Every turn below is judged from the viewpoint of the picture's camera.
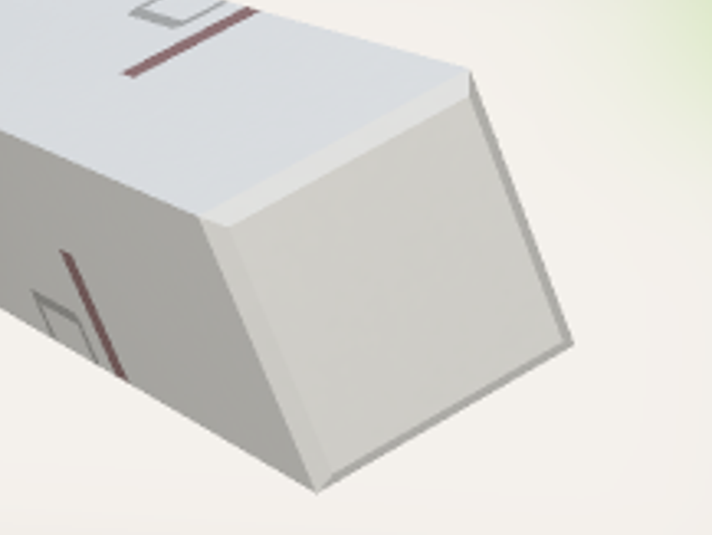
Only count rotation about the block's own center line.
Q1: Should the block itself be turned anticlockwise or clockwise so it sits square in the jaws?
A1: clockwise
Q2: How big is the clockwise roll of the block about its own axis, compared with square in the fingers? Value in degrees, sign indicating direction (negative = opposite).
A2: -30
